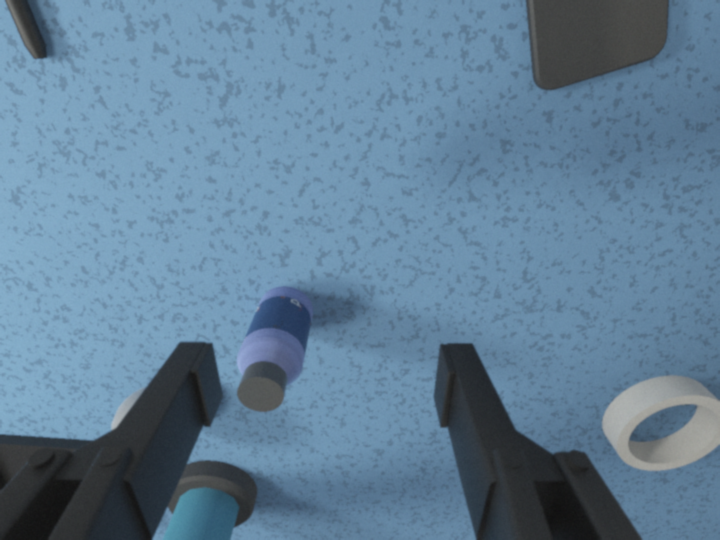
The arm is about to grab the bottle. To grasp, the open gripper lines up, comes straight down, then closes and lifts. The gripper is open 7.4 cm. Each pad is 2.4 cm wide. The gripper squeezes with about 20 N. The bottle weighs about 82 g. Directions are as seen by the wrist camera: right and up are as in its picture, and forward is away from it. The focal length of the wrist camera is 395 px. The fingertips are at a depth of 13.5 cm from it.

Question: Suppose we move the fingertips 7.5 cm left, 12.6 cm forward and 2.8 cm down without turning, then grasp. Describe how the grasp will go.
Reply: A finger hits the bottle on the way in.

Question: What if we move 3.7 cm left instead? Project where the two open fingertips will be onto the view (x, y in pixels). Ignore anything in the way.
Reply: (111, 369) and (328, 370)

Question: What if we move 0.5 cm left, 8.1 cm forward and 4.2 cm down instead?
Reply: (262, 408) and (398, 409)
